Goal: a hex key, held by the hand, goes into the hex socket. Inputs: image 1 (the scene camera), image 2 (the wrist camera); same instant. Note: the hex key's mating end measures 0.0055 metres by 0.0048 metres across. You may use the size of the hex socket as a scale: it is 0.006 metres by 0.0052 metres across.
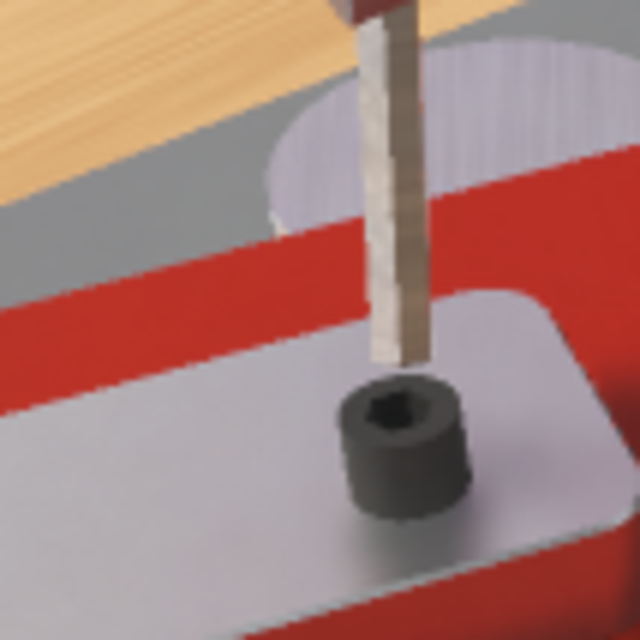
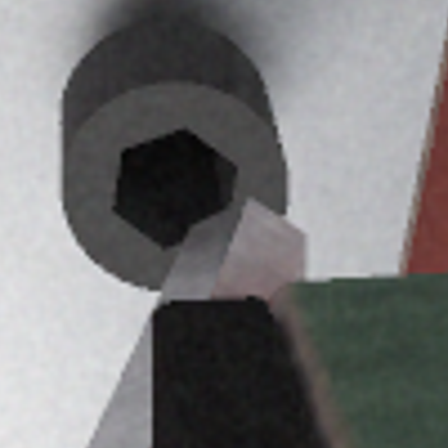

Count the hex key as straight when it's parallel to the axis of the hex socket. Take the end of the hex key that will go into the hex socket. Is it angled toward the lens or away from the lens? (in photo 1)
Toward the lens
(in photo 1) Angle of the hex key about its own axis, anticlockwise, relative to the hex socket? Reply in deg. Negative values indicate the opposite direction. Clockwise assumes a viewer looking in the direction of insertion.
9.6
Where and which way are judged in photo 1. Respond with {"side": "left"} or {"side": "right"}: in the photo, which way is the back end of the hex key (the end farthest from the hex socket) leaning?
{"side": "right"}
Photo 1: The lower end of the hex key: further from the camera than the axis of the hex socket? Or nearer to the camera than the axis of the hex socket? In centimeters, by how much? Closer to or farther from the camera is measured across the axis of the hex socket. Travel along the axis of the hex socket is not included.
Nearer, 0.25 cm
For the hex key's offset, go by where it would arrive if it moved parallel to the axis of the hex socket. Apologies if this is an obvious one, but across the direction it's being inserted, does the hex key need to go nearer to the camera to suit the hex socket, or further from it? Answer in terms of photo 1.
further
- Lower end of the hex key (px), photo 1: [403, 358]
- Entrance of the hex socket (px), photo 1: [399, 410]
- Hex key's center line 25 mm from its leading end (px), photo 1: [389, 67]
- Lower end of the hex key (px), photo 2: [250, 260]
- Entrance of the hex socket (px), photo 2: [174, 189]
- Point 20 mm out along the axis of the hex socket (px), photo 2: [210, 443]
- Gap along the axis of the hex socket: 0.69 cm
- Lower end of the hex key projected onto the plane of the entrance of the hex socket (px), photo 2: [235, 186]
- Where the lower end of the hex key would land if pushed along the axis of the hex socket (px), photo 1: [414, 425]
